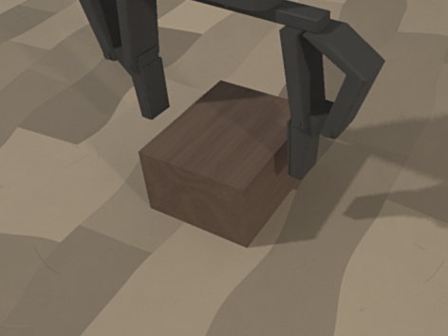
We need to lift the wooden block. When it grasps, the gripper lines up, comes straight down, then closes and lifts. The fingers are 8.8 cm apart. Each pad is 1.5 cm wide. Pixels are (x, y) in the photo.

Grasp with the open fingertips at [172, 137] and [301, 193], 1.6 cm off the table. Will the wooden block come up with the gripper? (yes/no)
yes
